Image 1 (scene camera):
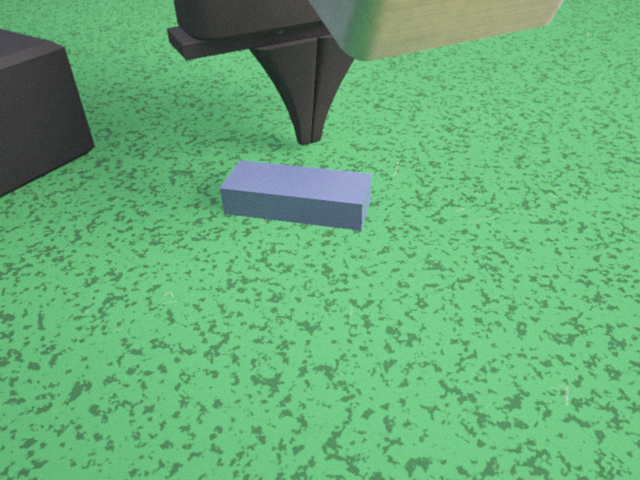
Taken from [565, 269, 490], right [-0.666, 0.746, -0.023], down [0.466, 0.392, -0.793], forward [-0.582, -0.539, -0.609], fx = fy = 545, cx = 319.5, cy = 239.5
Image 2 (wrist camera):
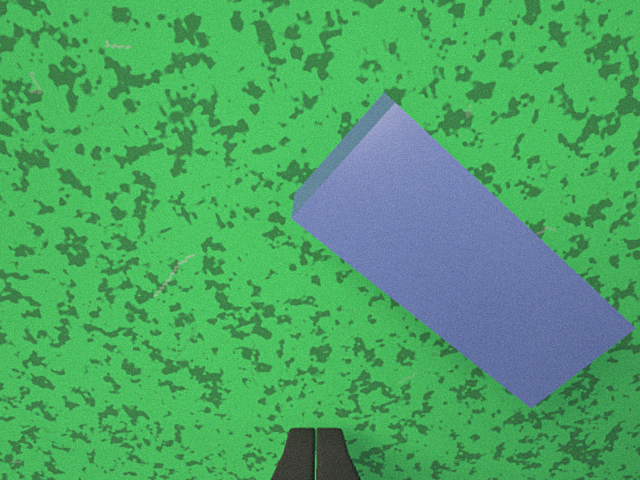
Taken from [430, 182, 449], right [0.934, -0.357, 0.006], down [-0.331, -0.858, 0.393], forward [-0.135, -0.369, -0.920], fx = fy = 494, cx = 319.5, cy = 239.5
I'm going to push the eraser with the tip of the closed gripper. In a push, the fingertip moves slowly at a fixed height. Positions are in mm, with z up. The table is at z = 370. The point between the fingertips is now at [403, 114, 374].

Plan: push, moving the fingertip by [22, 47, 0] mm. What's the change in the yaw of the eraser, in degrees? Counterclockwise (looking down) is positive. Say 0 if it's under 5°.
-23
